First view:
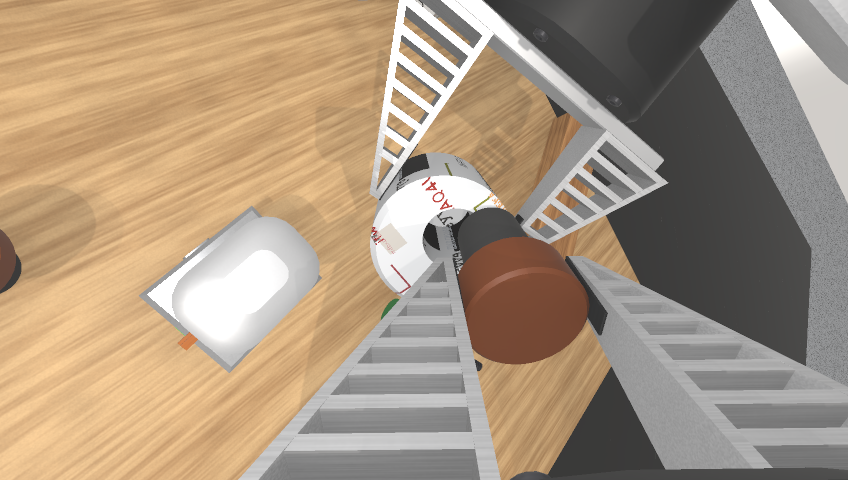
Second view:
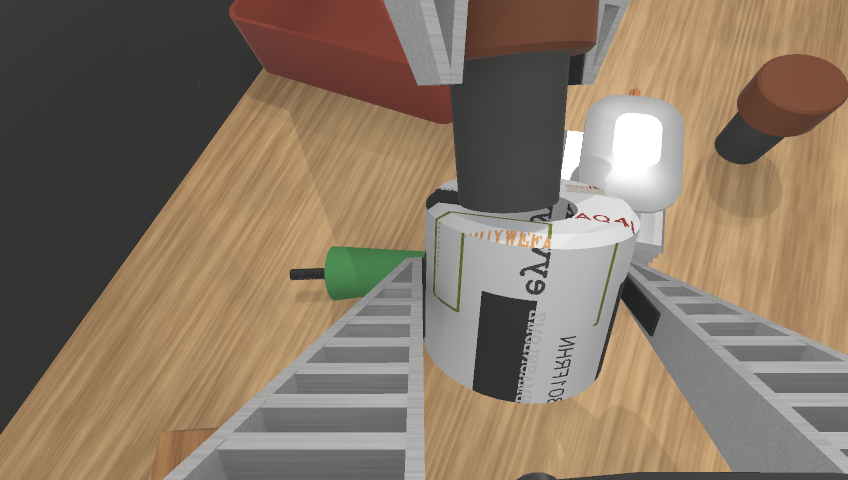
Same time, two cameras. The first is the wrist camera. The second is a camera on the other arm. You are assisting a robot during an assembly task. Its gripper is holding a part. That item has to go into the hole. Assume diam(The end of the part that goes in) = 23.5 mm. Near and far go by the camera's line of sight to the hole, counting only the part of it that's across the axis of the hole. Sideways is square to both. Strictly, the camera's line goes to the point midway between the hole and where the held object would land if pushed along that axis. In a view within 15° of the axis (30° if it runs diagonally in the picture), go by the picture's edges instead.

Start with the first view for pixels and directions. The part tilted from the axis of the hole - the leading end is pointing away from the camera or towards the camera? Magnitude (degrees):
7° towards
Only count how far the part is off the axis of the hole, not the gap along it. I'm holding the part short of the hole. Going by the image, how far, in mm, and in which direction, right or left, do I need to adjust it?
11.7 mm, left
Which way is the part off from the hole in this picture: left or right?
right
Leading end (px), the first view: [488, 235]
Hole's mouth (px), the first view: [455, 239]
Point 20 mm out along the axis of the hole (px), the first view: [462, 263]
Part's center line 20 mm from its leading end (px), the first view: [502, 266]
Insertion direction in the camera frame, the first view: [-0.03, -0.40, 0.92]
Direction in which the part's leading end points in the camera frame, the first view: [-0.06, -0.51, 0.86]
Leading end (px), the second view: [507, 199]
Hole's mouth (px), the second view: [527, 204]
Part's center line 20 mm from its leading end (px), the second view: [507, 107]
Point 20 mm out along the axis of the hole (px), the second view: [538, 122]
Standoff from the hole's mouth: 4.1 mm
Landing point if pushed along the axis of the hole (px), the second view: [505, 216]
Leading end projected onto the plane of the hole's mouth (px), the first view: [486, 231]
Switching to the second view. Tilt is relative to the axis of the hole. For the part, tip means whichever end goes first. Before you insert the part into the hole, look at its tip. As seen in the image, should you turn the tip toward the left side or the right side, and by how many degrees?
The left side, 6 degrees
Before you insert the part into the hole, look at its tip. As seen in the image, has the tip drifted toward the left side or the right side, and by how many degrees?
The right side, 6 degrees
